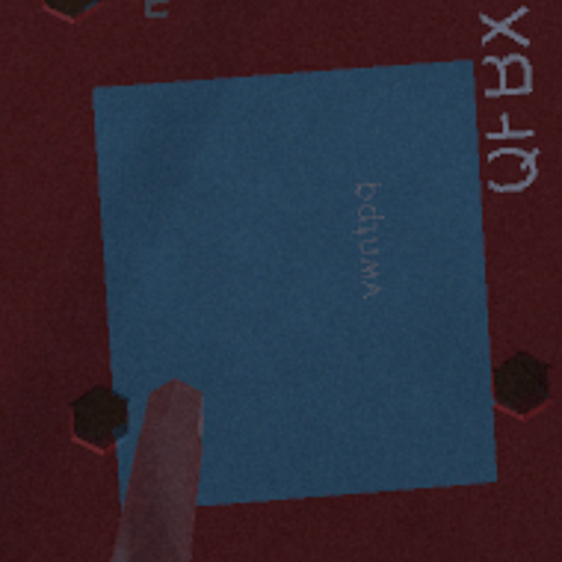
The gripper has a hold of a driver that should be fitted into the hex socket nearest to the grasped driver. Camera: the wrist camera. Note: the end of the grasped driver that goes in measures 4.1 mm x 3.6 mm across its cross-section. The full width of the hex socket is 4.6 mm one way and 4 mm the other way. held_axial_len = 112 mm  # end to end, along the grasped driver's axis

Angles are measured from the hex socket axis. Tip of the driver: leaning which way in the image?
Right
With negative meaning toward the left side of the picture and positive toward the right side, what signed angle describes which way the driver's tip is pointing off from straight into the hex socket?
+9.3°
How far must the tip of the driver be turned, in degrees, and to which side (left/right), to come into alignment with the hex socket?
9.3 degrees, left
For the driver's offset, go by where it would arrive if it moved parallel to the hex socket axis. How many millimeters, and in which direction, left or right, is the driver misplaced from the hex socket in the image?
4.1 mm, right
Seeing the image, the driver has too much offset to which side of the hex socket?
The right
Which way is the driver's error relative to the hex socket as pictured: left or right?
Right
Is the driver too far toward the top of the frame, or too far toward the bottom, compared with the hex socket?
Too far toward the top
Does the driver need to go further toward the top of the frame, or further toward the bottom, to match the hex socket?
Further toward the bottom
